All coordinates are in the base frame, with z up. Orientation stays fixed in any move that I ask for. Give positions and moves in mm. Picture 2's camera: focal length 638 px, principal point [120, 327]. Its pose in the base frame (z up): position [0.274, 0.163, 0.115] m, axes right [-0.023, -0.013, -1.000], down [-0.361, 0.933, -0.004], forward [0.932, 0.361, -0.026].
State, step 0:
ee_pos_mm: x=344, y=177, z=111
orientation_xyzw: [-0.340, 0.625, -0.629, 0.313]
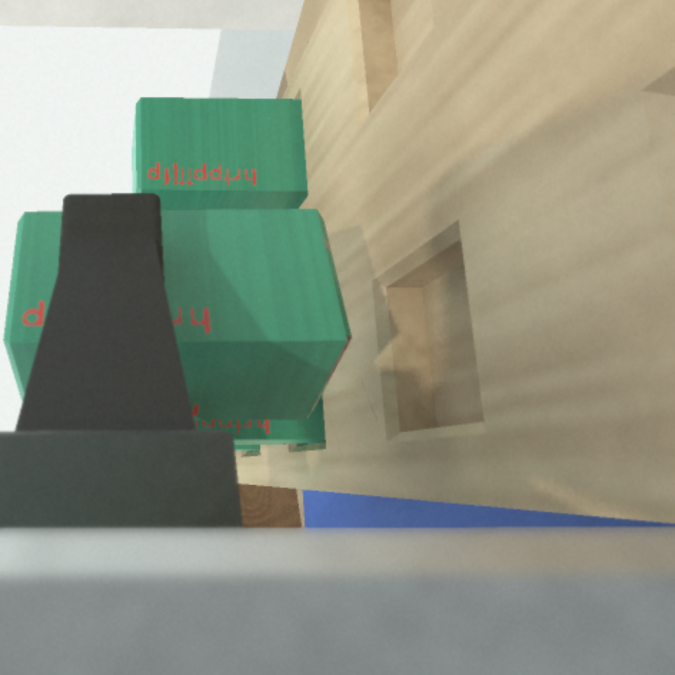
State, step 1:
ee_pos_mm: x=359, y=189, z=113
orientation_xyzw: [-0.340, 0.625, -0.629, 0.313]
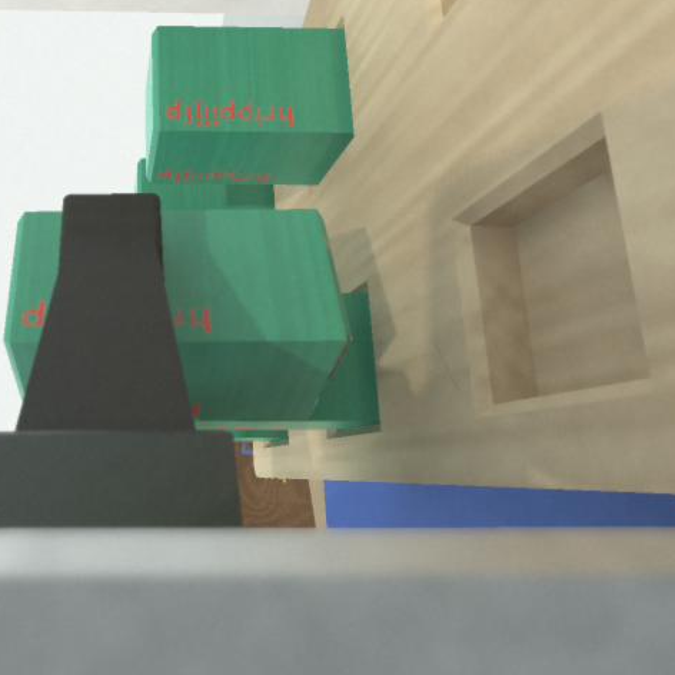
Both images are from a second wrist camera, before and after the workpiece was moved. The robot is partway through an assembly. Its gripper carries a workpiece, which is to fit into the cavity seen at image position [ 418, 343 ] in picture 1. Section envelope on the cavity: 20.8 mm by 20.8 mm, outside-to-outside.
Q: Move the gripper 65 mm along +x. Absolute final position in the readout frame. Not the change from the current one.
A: x=424, y=189, z=113
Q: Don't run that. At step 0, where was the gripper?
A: x=344, y=177, z=111
